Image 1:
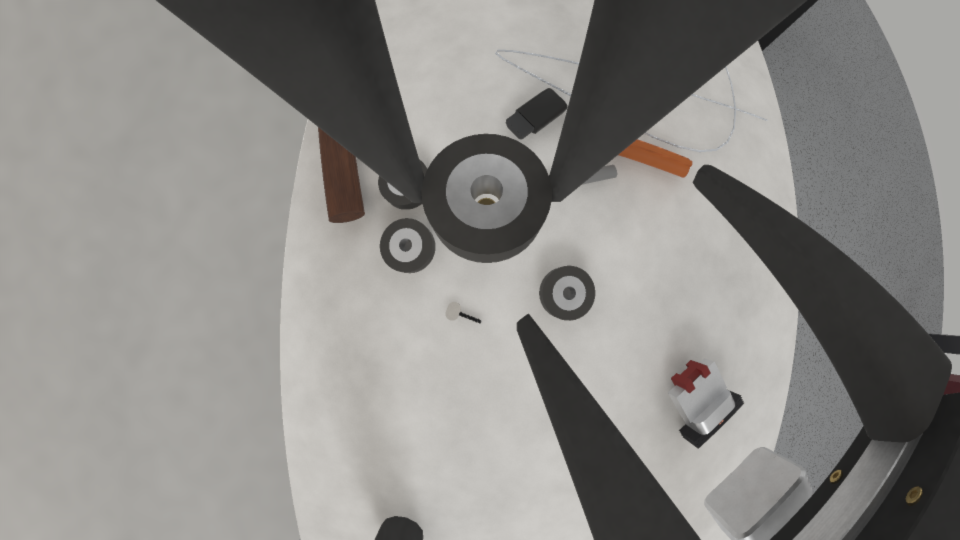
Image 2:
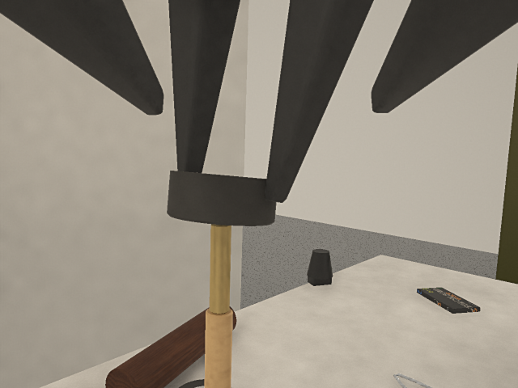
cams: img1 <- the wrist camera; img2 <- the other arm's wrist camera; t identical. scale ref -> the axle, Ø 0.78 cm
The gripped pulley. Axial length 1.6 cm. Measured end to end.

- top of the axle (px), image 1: (486, 207)
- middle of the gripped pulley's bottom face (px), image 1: (486, 206)
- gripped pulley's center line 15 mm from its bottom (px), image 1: (486, 191)
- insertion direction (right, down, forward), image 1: [0.02, 0.05, 1.00]
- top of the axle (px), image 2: (221, 223)
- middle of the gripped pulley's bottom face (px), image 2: (221, 218)
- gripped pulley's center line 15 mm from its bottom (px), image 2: (224, 178)
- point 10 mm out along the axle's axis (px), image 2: (221, 197)
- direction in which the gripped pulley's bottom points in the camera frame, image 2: [-0.09, 1.00, 0.04]
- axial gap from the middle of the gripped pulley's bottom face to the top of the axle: 2 mm
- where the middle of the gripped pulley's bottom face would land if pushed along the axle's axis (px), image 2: (221, 223)
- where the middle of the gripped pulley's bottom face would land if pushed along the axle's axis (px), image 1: (486, 208)

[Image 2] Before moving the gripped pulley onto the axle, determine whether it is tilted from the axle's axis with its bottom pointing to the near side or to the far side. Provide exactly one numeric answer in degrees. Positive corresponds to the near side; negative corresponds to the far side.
4

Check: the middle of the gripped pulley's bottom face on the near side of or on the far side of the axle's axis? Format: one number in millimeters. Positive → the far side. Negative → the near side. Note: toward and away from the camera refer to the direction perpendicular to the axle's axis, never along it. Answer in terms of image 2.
0

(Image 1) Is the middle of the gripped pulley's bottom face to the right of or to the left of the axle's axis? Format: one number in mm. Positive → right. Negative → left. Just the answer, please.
0
